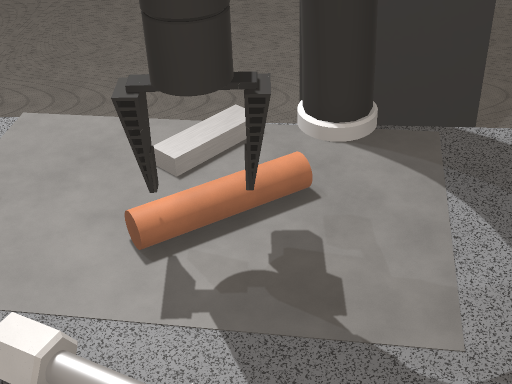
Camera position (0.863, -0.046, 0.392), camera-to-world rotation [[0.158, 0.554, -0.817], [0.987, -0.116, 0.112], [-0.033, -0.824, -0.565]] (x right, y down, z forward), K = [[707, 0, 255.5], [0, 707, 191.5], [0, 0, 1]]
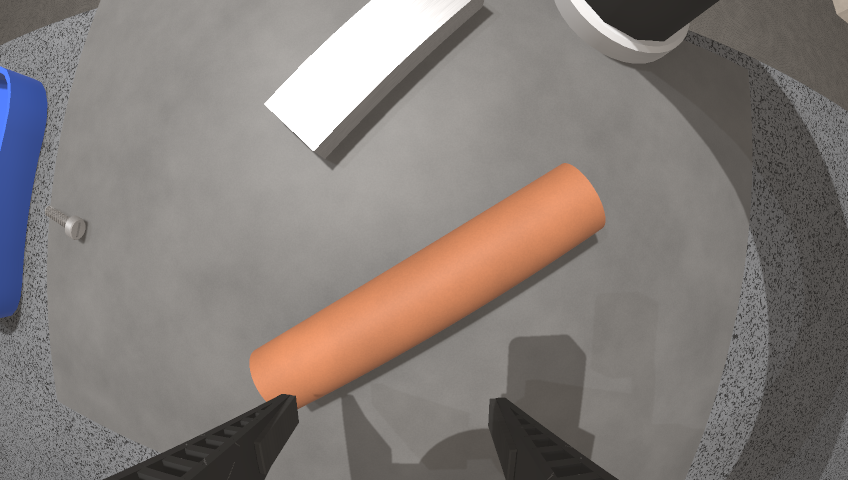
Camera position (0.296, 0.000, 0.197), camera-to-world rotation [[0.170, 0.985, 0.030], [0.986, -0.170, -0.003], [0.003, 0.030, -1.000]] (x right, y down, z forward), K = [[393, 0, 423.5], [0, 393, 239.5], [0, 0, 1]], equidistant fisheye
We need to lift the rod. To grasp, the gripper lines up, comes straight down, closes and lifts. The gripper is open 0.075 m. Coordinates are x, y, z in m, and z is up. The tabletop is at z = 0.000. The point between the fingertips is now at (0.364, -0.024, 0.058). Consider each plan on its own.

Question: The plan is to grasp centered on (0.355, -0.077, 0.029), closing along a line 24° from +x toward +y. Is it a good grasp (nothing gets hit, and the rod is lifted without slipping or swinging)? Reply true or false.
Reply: false

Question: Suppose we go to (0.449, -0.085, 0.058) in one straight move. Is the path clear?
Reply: Yes.

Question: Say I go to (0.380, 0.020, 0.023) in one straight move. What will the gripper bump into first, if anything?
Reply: Nothing

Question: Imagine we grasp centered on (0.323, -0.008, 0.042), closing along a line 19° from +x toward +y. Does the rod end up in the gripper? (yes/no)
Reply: no

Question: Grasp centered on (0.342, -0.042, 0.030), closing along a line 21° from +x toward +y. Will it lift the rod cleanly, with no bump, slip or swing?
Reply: No.

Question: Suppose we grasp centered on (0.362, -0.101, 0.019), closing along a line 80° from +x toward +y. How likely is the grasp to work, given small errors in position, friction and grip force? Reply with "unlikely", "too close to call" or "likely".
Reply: unlikely

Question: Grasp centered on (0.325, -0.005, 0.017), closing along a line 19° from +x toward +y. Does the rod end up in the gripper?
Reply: Yes.

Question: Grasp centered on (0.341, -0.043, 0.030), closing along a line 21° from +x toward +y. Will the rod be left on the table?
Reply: Yes.

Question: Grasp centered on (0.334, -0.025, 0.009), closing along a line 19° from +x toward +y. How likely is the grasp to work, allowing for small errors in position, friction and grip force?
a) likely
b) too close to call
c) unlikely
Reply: a

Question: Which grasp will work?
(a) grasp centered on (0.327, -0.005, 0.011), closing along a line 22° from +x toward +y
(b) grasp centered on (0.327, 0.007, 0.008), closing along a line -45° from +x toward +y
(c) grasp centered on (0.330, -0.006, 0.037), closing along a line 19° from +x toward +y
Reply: (a)

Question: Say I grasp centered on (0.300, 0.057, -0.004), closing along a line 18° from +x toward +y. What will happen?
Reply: A finger hits the table on the way in.
